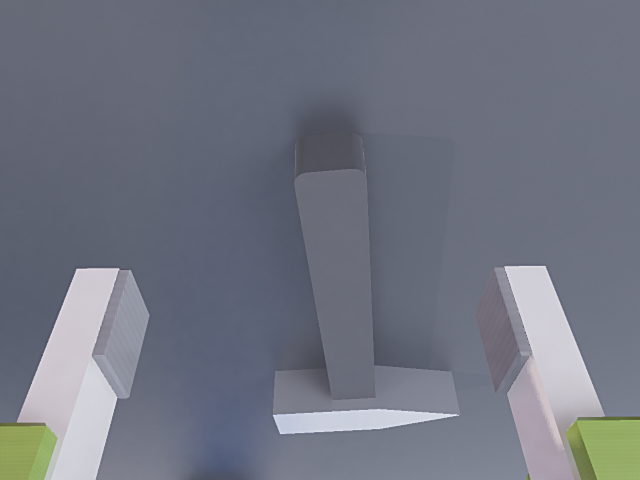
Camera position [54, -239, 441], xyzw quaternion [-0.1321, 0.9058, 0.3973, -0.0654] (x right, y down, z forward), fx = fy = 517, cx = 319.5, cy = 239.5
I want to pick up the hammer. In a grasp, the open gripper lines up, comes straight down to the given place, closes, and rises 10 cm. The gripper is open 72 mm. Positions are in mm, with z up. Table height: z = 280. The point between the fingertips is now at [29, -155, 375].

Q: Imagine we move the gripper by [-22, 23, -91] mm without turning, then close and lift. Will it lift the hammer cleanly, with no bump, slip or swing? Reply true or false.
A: false
